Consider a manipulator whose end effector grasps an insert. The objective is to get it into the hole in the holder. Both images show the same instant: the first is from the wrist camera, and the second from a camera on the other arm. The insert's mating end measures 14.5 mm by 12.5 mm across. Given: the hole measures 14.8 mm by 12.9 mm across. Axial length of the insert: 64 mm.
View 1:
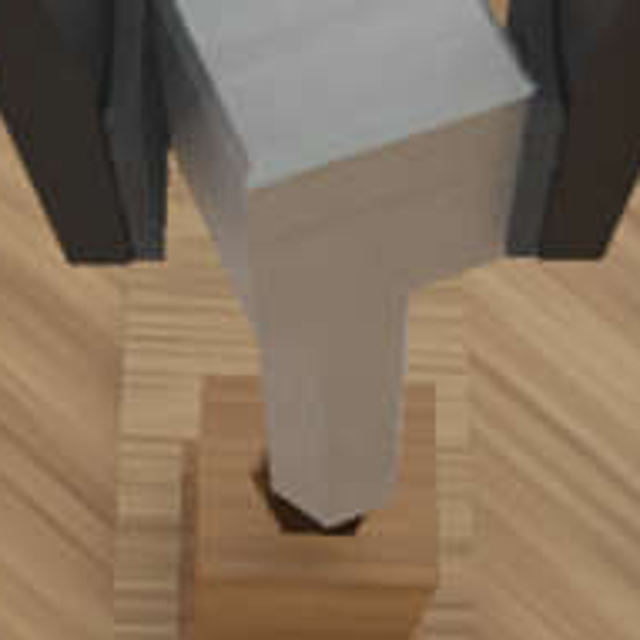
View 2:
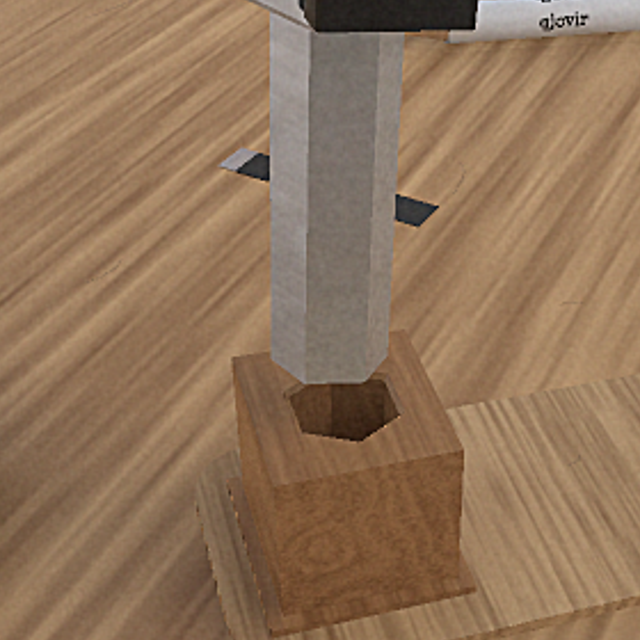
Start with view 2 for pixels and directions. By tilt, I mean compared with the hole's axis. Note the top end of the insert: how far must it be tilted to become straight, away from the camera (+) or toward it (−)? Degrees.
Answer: -7°

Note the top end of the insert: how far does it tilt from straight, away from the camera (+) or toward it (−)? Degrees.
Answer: 7°

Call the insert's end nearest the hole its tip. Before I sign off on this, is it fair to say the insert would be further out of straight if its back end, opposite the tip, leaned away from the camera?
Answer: Yes

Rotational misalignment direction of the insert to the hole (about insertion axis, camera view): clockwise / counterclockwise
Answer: counterclockwise

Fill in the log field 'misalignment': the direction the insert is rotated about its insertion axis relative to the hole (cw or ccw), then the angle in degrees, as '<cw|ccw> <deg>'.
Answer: ccw 22

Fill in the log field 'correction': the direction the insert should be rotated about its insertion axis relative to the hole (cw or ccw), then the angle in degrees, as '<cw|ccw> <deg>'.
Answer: cw 22

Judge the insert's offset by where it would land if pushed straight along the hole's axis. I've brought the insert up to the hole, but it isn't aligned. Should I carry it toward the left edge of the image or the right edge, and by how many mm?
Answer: The right edge, 2 mm

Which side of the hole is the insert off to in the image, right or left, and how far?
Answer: Left, 2 mm

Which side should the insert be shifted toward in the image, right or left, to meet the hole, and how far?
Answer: Right, 2 mm

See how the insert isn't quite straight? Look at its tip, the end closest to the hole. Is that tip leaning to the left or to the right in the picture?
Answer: Left

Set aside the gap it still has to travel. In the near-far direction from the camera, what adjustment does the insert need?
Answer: Move it farther from the camera.
